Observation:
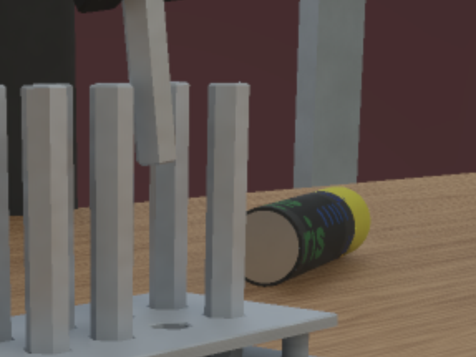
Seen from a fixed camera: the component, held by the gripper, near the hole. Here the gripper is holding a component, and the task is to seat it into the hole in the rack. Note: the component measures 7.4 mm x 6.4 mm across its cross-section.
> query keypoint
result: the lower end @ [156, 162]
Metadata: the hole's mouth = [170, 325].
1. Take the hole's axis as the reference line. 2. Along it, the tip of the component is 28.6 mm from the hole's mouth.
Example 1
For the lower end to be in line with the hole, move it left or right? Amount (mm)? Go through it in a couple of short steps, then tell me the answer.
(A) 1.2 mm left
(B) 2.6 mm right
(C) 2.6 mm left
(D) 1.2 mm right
Lower end at [156, 162], hole at [170, 325]
Gap along the axis ≈ 28.6 mm
Pushed straight in, it lands at [155, 328]
Its miss has a component of 14.8 px left
Scale that way ≈ 5.64 px/mm
Offset = 14.8 / 5.64 = 2.6 mm
=> B

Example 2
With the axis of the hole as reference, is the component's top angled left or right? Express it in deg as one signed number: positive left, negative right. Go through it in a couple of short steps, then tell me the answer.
Lower end at [156, 162]
20 mm back along its center line: [145, 40]
If it were straight, that would be at [157, 39]
The difference has a component of 11.4 px left
At about 6.04 px/mm, that's 11.4 / 6.04 = 1.9 mm
Its top leans asin(1.9 / 20) = 5° that way, so its lower end points right
=> 5
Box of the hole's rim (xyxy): [149, 321, 191, 329]
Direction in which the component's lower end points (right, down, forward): [0.10, 0.93, 0.35]
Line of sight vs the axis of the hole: 80°
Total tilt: 7°
